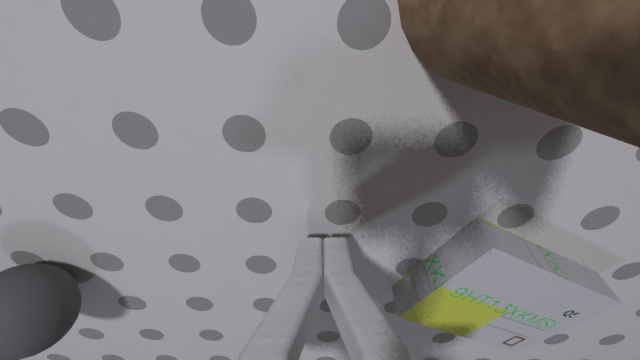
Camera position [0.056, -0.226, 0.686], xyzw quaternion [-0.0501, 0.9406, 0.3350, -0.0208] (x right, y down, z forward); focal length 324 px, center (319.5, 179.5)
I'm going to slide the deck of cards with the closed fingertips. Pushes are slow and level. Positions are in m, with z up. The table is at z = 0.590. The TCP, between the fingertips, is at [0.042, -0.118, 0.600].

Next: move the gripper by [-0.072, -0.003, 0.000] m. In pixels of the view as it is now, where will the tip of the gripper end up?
[491, 258]

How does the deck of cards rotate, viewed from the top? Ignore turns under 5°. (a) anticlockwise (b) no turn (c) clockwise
c

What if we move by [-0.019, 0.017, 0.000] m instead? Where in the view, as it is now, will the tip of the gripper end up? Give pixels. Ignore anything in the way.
[360, 278]

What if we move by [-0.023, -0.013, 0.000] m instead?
[384, 235]
